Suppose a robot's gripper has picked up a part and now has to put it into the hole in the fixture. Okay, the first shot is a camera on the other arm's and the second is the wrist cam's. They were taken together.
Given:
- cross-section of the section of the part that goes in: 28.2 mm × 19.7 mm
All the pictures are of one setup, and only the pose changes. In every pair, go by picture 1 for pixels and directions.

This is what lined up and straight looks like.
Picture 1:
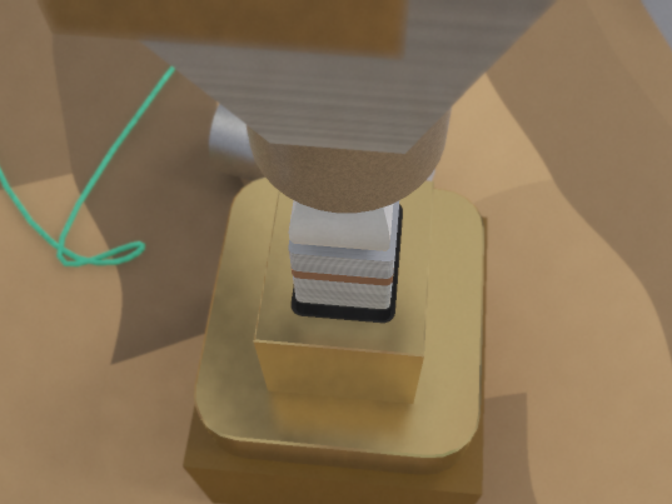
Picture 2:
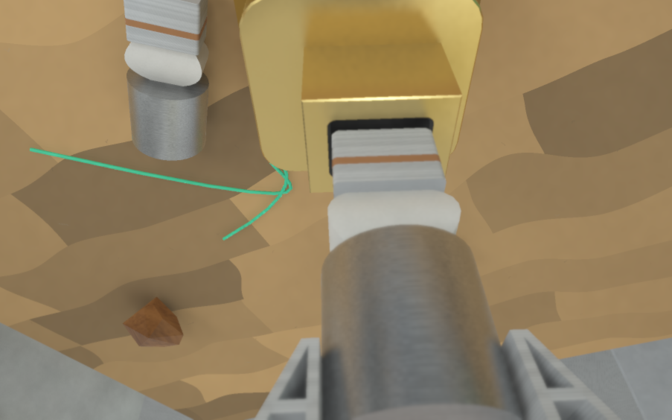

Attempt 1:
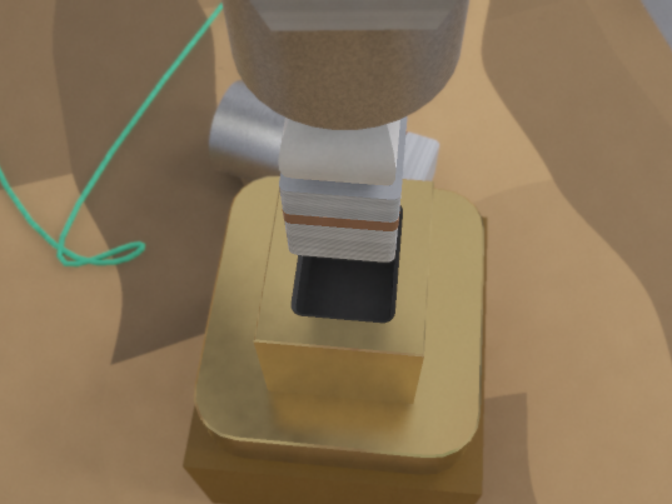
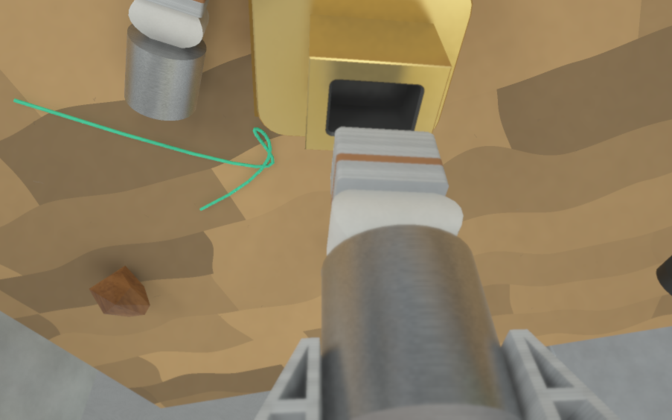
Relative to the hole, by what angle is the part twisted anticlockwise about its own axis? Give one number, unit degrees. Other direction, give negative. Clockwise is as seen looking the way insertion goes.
0
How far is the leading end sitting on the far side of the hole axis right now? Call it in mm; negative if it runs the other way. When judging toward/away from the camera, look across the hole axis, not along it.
0.0
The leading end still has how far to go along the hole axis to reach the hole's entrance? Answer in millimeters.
22.4 mm

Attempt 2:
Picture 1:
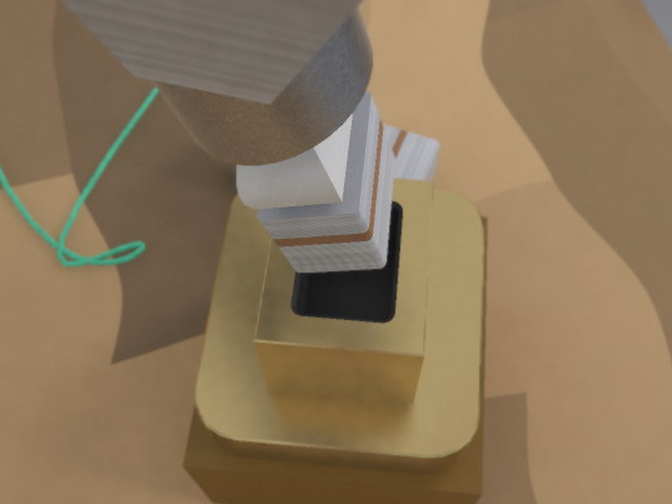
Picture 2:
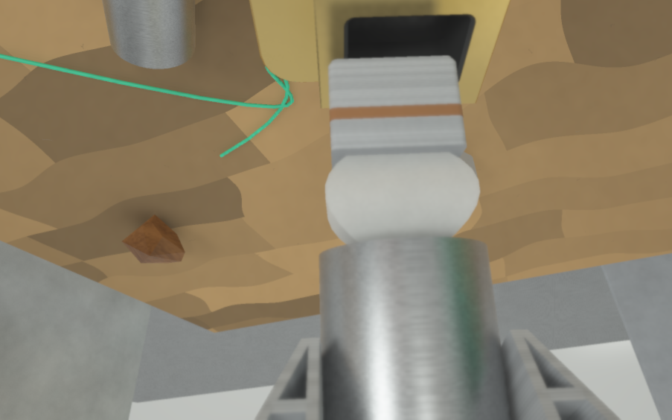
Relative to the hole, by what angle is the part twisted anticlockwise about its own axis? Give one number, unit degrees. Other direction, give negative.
0
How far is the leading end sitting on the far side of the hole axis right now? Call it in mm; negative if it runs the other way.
5.3
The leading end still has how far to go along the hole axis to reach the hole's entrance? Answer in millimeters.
8.1 mm

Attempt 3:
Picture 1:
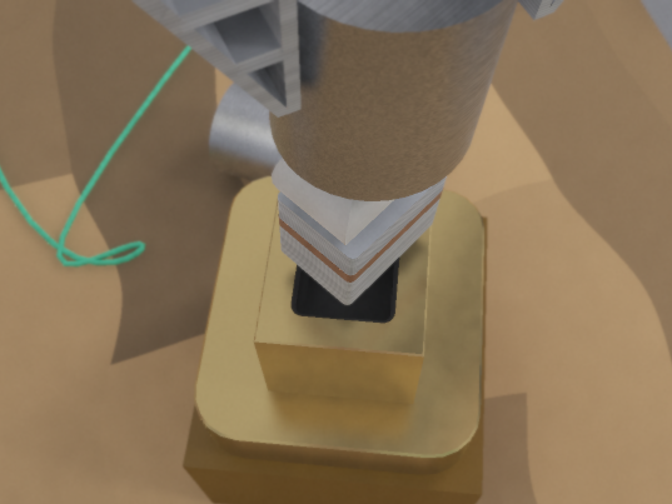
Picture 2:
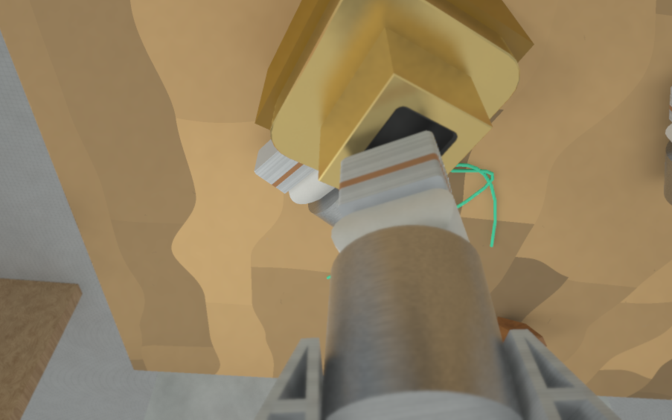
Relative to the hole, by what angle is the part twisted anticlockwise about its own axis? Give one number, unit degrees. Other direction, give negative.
-37
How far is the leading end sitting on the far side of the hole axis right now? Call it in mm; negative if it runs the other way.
1.6
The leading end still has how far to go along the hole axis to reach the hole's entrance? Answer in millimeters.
5.2 mm
